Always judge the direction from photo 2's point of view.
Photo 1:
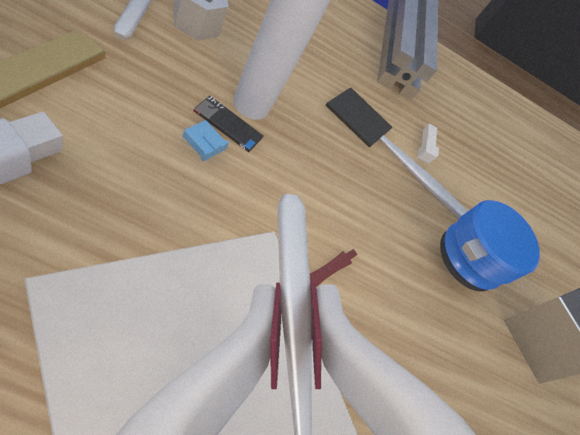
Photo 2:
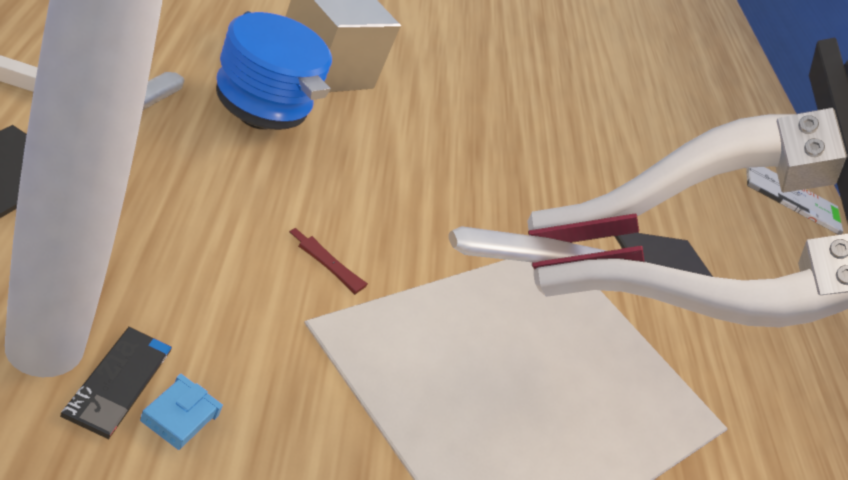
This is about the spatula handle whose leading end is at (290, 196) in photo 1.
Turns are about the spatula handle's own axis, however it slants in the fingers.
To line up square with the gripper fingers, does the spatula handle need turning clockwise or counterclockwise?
clockwise
